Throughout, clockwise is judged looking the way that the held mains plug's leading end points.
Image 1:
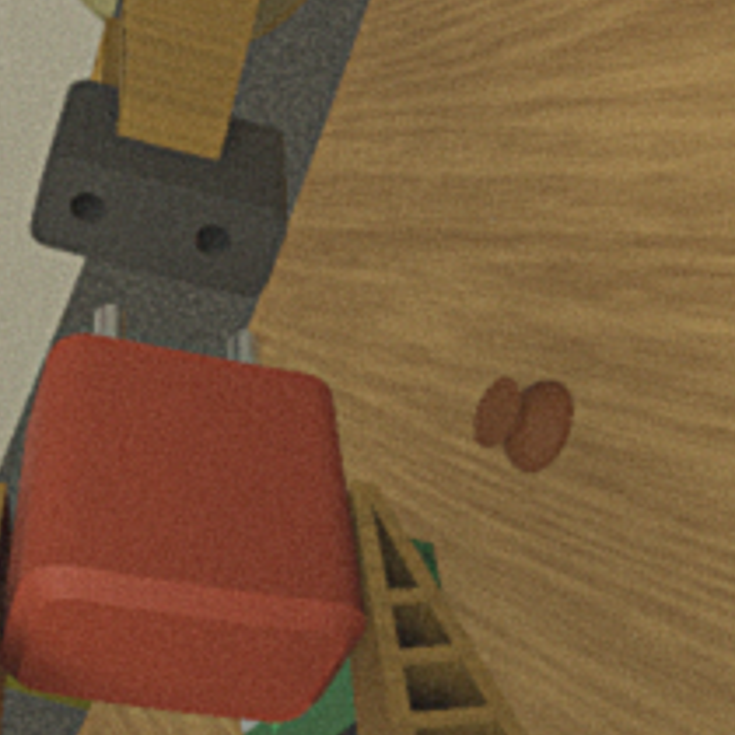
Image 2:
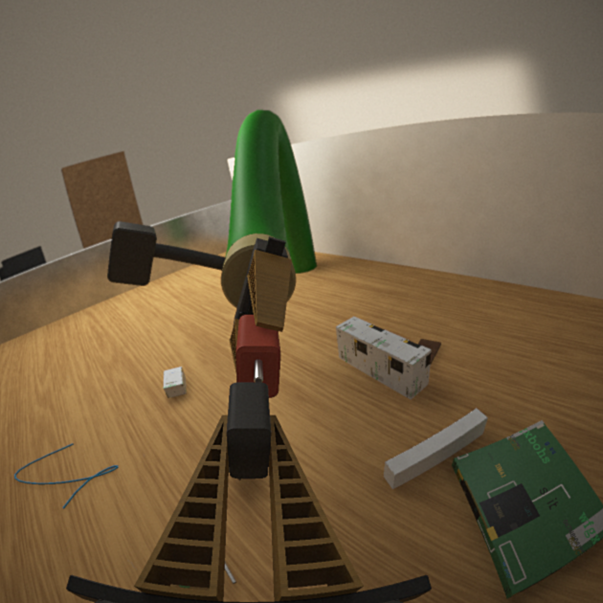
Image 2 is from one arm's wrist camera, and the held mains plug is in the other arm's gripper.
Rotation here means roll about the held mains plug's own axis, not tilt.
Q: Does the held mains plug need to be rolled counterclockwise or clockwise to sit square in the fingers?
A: counterclockwise

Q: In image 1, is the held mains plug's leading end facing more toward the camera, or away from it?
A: away

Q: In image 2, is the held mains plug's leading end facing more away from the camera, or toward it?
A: toward

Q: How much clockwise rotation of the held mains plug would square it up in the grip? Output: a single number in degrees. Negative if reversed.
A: -15
